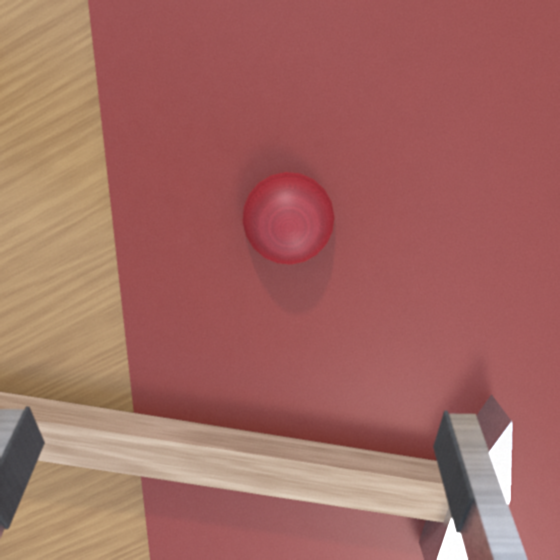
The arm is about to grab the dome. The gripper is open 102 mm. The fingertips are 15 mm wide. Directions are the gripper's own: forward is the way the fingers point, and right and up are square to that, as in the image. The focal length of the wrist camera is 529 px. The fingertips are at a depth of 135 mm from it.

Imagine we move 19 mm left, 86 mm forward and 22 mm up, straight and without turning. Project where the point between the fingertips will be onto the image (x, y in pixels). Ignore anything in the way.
(199, 190)

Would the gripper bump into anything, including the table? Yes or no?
No

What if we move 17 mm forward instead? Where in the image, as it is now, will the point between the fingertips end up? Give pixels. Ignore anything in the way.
(242, 377)

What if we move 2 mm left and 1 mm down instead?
(230, 428)

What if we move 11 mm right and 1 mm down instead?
(281, 430)

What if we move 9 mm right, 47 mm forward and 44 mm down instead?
(275, 397)
